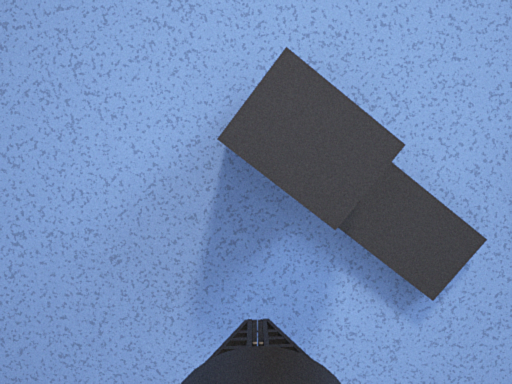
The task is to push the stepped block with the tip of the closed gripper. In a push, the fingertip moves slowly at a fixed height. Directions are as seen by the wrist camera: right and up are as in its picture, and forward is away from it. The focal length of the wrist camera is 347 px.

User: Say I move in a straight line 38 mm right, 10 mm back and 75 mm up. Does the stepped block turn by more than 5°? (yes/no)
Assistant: yes

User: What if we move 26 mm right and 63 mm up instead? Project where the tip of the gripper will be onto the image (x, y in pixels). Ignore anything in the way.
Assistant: (314, 188)

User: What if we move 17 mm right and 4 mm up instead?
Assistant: (293, 316)
